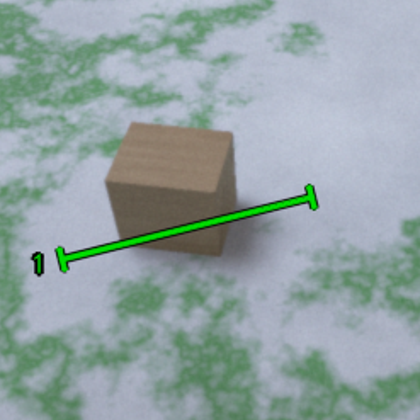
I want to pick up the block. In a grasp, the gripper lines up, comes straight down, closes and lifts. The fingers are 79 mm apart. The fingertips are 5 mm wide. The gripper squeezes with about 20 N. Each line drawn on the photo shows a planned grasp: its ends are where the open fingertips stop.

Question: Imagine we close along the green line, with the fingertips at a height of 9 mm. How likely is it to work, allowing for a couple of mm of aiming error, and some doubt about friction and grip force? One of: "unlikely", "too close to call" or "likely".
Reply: unlikely
